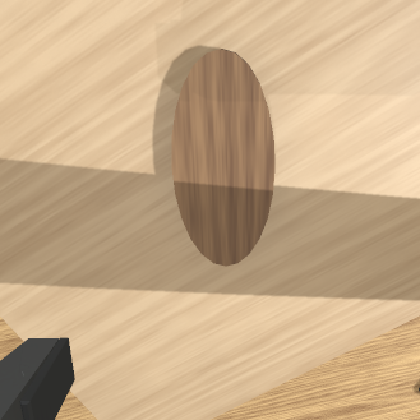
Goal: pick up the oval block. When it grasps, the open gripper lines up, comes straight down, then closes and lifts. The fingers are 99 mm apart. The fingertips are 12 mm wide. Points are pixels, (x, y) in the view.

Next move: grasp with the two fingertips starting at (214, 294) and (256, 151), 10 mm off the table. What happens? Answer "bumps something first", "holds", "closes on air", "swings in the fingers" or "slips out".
bumps something first
